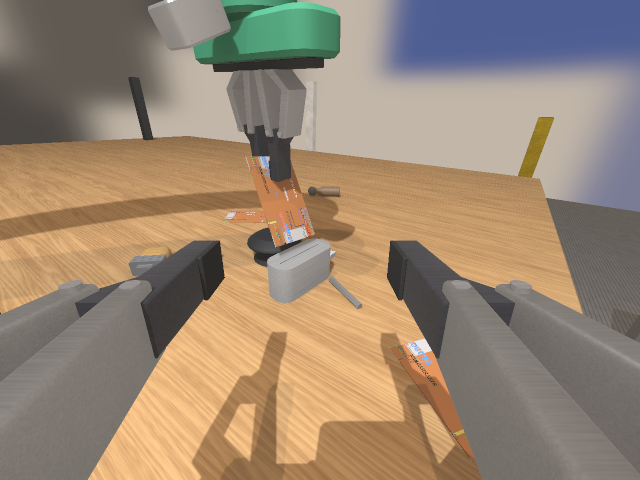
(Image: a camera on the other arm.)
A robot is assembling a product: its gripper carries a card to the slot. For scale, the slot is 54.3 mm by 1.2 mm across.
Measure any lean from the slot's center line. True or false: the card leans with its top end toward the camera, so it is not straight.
False
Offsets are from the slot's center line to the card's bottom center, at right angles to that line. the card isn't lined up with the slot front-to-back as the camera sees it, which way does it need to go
forward, toward the camera
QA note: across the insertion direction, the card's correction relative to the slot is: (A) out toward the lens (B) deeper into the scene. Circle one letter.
A
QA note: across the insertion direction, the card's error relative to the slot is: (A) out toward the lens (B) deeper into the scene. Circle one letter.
B
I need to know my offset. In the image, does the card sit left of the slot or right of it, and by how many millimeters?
Left of it, 3.7 mm
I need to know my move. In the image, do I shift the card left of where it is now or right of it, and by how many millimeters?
Right of it, 3.7 mm
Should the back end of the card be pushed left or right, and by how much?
Right, 18°
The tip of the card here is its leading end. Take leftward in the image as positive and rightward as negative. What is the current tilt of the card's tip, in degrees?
-18°
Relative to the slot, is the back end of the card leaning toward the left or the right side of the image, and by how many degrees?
Toward the left side, 18 degrees
